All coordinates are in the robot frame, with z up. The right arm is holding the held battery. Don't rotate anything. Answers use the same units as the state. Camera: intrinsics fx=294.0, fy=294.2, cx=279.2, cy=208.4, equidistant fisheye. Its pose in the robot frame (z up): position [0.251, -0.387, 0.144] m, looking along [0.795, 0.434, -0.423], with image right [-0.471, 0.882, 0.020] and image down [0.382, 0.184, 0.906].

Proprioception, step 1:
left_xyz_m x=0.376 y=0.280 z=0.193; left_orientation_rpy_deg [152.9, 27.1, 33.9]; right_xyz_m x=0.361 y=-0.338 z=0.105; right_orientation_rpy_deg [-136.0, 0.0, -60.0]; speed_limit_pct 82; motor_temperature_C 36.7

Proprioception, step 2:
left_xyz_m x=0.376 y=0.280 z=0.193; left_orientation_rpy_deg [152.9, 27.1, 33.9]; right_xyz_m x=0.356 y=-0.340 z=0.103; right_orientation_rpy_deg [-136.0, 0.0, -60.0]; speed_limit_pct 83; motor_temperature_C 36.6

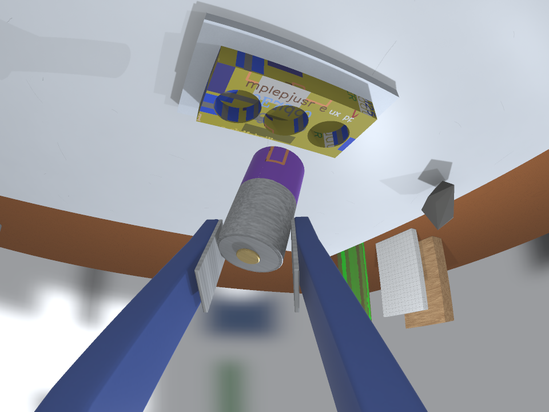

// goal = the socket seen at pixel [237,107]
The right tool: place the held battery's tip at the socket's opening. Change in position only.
x=0.013 y=-0.019 z=-0.044

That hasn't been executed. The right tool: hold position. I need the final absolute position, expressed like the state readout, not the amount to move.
x=0.356 y=-0.340 z=0.103
